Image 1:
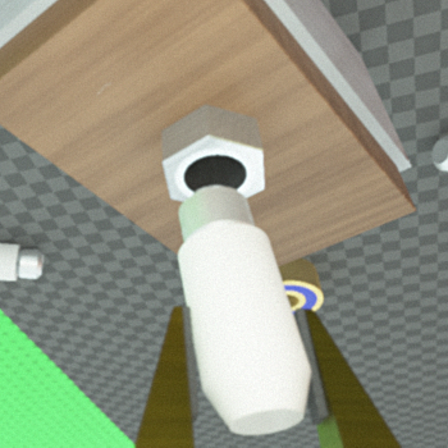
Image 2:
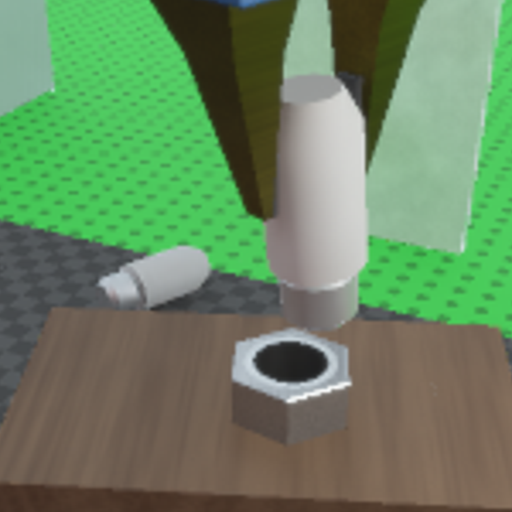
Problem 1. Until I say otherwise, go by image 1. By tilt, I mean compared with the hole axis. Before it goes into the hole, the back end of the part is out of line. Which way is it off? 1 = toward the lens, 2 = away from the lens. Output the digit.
2
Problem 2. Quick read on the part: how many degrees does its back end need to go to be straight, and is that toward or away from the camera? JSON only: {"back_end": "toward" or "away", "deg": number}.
{"back_end": "toward", "deg": 3}
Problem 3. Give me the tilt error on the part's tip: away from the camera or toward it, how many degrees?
Toward the camera, 3°
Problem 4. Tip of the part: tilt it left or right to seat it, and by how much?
Right by 6°
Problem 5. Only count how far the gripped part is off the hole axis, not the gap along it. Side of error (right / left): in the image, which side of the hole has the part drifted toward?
Left
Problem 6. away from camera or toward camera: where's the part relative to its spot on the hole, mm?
toward camera, 5.7 mm
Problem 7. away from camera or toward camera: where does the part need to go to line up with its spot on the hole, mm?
away from camera, 5.7 mm
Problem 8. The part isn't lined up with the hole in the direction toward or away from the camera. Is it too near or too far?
Too near
